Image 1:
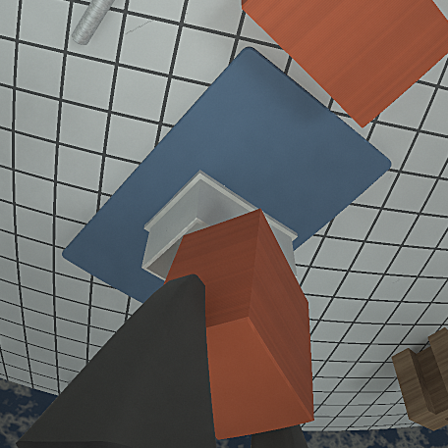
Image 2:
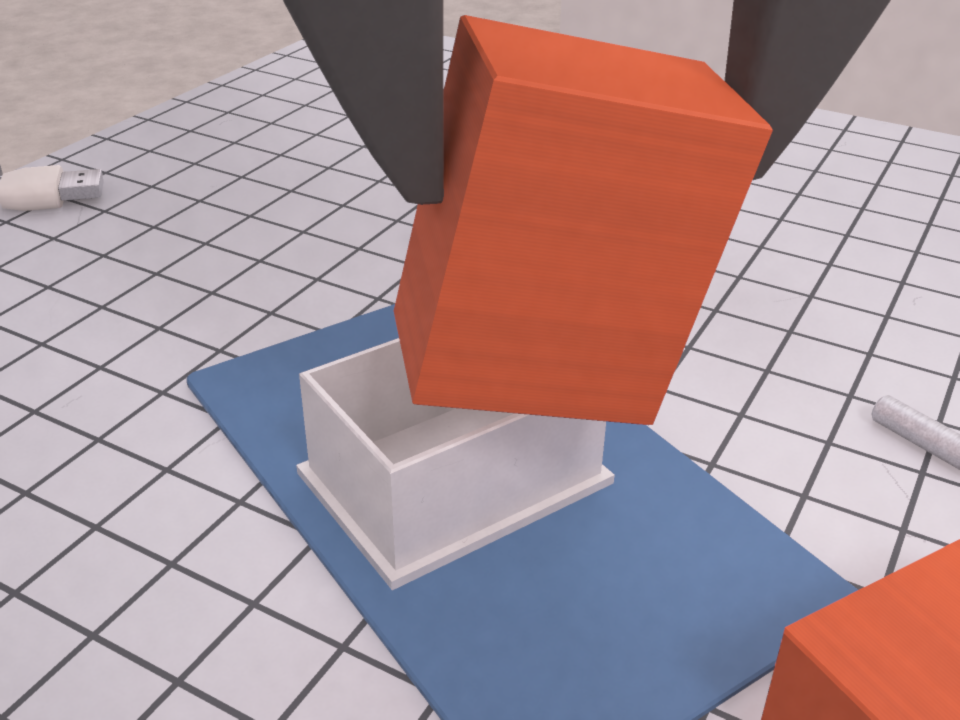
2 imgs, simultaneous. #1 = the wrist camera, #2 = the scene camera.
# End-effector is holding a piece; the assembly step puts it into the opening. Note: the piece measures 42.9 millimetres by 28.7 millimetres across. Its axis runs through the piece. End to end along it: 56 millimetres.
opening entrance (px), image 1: x=219, y=275
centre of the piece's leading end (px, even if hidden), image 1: x=247, y=270
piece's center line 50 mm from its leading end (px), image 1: x=233, y=373
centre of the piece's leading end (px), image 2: x=518, y=368
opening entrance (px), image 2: x=454, y=375
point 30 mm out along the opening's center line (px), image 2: x=453, y=240
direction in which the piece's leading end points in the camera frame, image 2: [-0.23, 0.82, 0.52]
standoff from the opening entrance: 11.8 mm
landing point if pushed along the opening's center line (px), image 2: x=516, y=420
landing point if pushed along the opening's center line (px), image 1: x=247, y=247
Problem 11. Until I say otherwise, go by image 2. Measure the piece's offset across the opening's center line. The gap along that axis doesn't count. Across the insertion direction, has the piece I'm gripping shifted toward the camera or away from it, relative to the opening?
It has shifted toward the camera.
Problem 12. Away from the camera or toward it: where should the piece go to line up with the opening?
Away from it
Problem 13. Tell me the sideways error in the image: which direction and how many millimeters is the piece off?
Right, 12.0 mm
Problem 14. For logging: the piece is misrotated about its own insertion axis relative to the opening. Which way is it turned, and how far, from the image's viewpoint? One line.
clockwise 24 degrees
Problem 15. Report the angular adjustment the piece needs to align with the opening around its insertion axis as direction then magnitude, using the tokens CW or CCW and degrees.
CCW 24
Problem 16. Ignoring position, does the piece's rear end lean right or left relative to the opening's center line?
right
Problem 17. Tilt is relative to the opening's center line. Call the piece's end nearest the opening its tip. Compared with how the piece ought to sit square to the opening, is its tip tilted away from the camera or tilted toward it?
Toward it
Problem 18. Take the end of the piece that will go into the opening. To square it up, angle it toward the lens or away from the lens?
Away from the lens
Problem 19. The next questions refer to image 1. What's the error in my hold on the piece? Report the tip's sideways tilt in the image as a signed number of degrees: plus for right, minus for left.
6°
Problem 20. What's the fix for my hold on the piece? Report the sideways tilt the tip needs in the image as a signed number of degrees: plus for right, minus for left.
-6°
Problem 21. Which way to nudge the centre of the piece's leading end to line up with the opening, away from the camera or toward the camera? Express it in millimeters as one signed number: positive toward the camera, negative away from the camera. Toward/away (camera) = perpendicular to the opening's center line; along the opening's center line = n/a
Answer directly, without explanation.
-15.2
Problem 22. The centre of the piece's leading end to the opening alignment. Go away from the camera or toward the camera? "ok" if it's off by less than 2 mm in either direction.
away
